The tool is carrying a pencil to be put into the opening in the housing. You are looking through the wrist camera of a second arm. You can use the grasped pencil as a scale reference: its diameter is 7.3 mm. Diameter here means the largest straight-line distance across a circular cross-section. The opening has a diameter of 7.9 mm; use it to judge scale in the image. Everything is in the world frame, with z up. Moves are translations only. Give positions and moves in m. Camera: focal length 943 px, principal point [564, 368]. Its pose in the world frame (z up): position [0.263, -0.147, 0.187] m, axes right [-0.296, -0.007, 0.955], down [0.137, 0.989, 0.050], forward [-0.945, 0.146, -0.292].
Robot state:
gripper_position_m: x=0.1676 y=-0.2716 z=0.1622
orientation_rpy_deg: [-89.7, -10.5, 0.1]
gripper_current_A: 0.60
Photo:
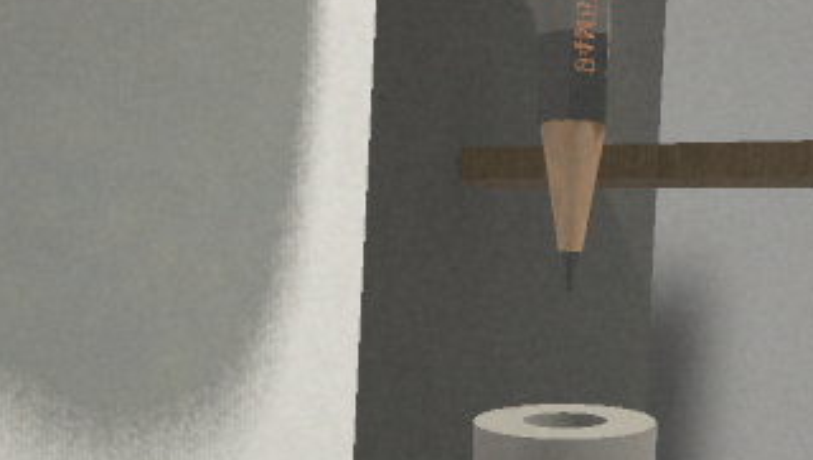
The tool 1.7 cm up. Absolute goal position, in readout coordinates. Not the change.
x=0.1676 y=-0.2716 z=0.1792
